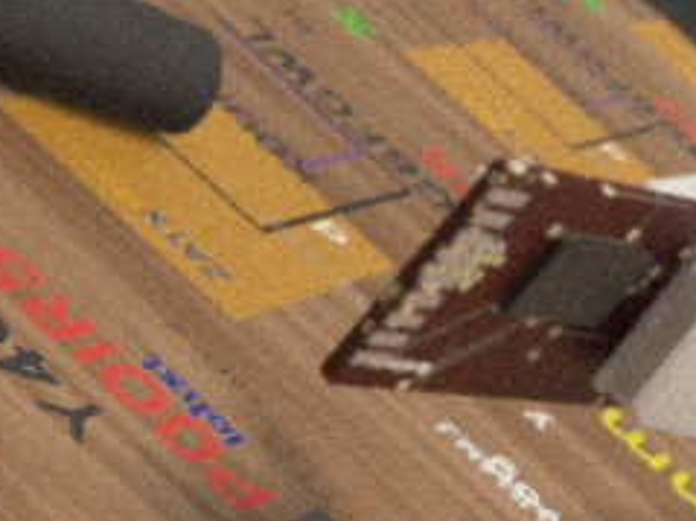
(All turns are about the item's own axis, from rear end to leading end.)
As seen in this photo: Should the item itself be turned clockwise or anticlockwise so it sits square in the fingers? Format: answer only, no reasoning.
Anticlockwise
